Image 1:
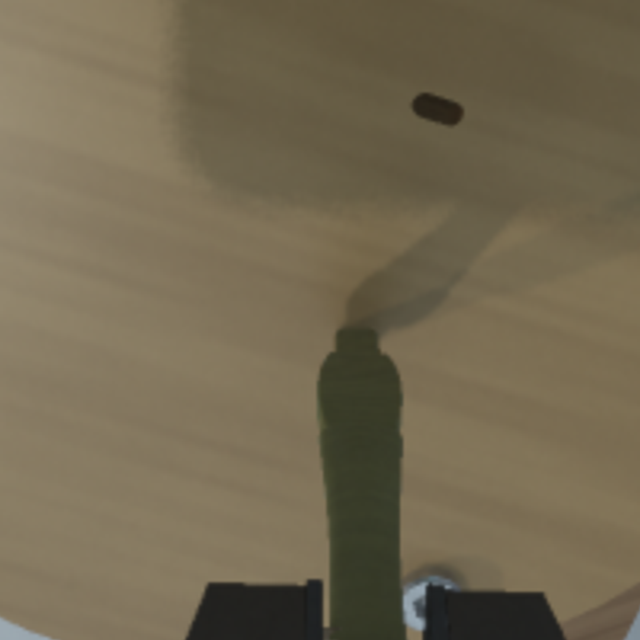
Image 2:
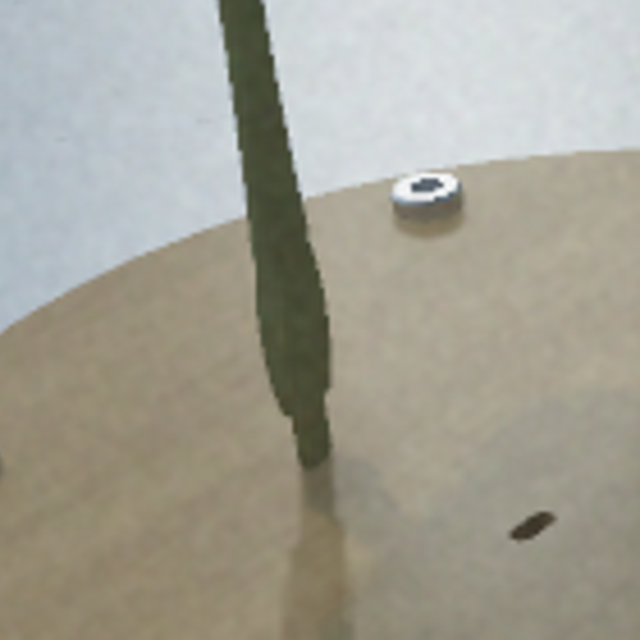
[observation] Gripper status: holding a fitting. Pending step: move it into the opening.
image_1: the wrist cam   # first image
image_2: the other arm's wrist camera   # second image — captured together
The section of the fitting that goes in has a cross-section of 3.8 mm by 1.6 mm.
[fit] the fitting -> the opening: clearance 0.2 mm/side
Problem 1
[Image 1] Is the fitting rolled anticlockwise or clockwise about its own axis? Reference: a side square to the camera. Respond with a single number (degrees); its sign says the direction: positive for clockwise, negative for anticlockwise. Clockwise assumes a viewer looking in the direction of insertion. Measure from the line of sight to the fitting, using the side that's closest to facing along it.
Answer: +4
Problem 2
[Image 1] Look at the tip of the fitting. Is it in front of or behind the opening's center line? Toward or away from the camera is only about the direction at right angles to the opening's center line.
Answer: Behind
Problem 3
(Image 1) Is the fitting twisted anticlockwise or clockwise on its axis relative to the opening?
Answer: Anticlockwise
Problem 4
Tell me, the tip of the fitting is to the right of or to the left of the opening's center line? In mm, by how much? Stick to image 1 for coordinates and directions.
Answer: Left, 8.3 mm
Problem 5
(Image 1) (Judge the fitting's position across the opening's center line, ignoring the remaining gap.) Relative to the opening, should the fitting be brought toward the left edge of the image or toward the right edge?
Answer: It should be brought toward the right edge.
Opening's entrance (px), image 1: (437, 109)
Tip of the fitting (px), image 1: (356, 336)
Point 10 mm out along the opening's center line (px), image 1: (445, 153)
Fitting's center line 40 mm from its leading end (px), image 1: (367, 611)
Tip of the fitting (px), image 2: (316, 458)
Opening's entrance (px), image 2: (532, 526)
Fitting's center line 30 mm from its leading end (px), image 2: (254, 85)
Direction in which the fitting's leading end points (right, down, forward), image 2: [0.07, 0.85, 0.52]
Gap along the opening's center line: 0.2 mm
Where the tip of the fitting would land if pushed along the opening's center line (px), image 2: (316, 459)
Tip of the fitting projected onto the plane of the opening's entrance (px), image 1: (356, 335)
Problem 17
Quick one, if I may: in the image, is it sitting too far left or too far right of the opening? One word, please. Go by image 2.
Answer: left
